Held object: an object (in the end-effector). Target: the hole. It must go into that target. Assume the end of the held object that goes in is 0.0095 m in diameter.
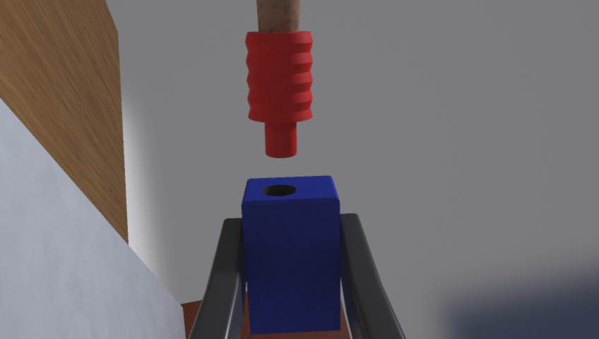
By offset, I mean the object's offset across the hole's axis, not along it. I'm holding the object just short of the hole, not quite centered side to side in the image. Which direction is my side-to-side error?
Rightward.
